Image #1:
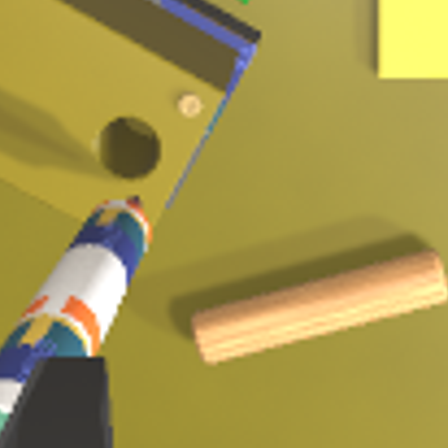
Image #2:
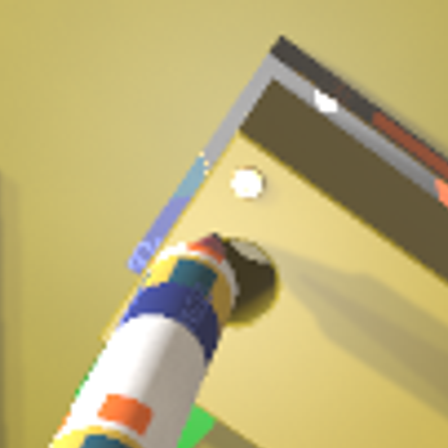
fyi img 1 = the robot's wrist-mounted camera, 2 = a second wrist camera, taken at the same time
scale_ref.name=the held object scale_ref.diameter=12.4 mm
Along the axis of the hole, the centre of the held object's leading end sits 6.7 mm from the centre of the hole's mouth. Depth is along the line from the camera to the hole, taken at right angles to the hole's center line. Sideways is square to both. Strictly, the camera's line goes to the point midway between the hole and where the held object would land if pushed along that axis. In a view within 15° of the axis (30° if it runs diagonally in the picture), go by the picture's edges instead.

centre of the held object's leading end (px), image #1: [136, 198]
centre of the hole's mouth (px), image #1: [127, 148]
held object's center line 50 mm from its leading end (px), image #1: [94, 272]
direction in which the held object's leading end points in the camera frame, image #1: [0.01, -0.38, 0.93]
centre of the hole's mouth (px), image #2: [234, 283]
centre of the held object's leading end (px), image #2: [216, 236]
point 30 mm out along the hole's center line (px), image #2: [205, 342]
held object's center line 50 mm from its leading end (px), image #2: [160, 352]
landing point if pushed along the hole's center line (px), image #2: [222, 225]
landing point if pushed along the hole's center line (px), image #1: [141, 189]
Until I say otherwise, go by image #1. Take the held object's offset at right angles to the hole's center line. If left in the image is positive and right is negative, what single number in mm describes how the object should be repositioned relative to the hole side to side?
+6.5 mm
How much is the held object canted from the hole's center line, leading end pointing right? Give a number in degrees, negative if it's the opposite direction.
+1
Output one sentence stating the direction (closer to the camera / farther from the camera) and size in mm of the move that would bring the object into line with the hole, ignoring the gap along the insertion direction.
Move it 6.7 mm closer to the camera.
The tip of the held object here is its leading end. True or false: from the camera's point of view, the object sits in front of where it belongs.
False
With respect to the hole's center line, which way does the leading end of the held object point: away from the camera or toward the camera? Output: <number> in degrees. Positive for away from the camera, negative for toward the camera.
+2
